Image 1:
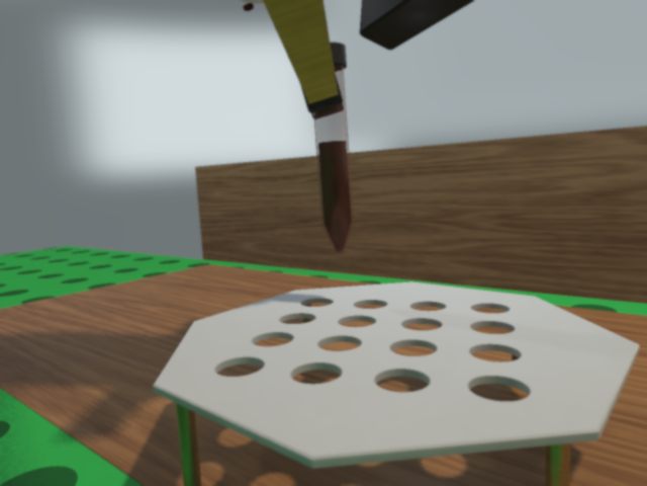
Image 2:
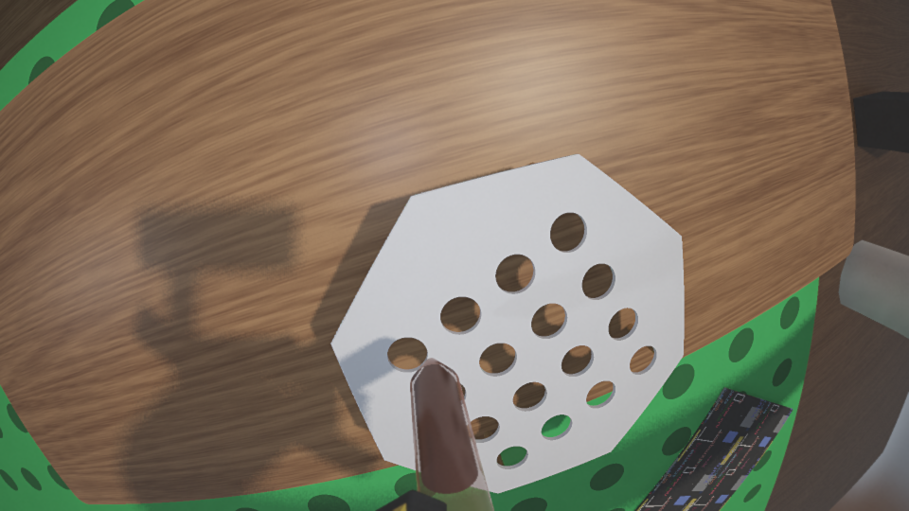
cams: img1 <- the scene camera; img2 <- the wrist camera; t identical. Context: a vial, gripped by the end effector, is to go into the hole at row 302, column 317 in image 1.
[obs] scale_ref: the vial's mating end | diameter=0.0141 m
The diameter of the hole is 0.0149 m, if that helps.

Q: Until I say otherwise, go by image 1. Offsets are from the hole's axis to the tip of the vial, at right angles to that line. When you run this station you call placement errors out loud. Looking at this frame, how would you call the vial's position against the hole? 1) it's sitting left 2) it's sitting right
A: 2
